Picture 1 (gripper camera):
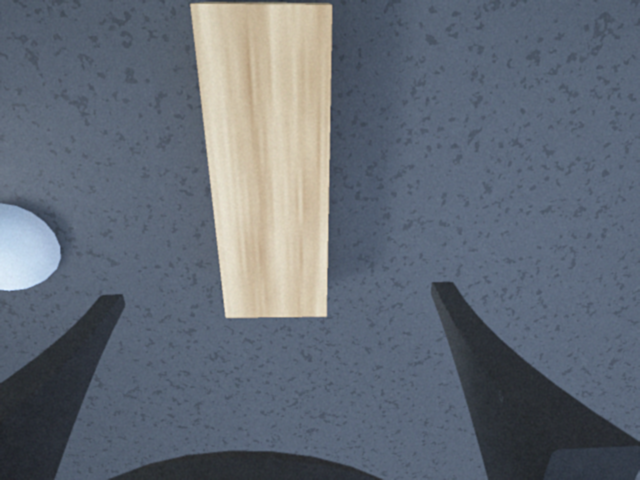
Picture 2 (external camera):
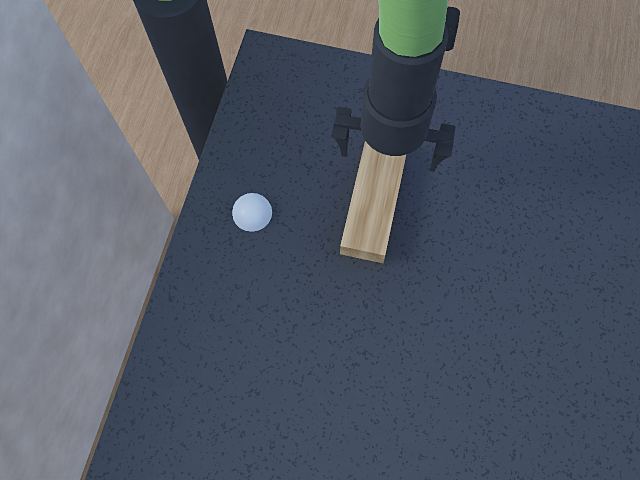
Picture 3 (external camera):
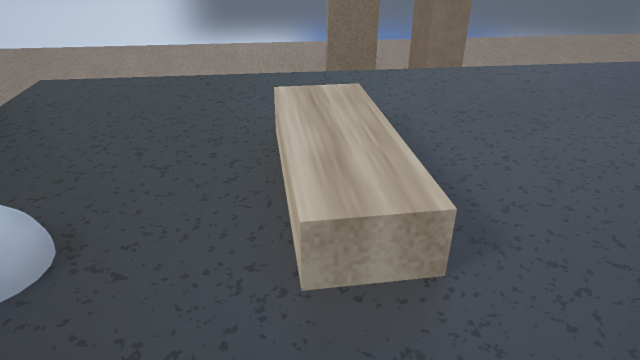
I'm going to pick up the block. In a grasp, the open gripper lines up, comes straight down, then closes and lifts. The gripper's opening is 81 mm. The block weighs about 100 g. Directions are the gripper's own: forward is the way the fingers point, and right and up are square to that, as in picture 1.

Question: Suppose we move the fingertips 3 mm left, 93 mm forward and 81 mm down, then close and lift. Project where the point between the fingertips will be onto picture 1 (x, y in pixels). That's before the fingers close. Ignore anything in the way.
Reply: [292, 317]

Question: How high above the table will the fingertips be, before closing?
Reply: 11 mm

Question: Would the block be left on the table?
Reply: Yes.

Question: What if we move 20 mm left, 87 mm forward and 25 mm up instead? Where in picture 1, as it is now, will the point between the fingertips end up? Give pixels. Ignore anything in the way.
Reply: [235, 118]

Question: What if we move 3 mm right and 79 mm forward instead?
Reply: [295, 183]

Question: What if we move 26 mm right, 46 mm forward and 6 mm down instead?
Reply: [358, 231]

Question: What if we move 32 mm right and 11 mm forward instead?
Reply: [393, 266]
